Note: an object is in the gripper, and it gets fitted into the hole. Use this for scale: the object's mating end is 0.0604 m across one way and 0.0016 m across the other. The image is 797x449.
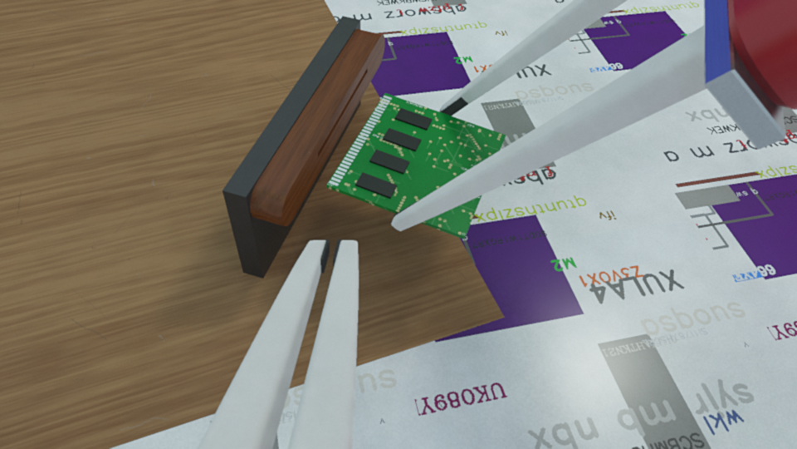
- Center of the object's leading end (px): (357, 136)
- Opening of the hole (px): (344, 109)
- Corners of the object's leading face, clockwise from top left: (384, 94), (383, 96), (327, 185), (327, 183)
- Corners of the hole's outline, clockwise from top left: (367, 68), (367, 72), (318, 156), (318, 152)
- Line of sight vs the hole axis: 74°
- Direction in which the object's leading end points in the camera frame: [-0.93, -0.35, 0.13]
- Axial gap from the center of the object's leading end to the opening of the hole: 13 mm
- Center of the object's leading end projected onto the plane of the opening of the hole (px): (327, 129)

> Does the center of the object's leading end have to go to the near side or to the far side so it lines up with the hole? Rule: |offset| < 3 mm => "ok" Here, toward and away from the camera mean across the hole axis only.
Far side

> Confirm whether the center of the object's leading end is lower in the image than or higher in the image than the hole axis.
Lower

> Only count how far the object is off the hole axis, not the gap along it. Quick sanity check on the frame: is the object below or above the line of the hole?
Below

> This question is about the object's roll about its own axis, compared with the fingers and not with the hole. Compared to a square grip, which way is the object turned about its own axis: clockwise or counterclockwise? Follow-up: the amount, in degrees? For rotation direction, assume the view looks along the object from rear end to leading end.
0°

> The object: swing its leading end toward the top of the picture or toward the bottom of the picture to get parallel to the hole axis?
Down

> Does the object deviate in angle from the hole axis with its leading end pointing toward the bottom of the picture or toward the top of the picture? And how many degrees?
Up, 5°

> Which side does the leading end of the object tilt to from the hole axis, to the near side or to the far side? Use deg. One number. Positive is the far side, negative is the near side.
-1
